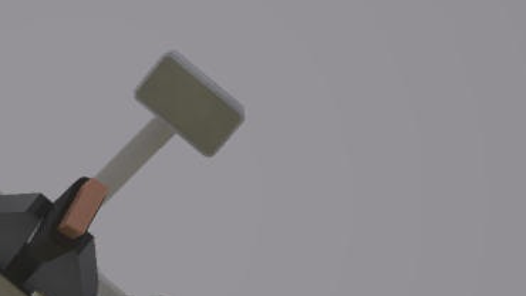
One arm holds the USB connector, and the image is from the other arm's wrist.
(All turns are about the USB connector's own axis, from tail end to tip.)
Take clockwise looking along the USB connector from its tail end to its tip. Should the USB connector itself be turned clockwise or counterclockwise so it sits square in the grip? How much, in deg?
10° counterclockwise
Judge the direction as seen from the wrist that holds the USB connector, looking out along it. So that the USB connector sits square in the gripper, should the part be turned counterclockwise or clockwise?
counterclockwise
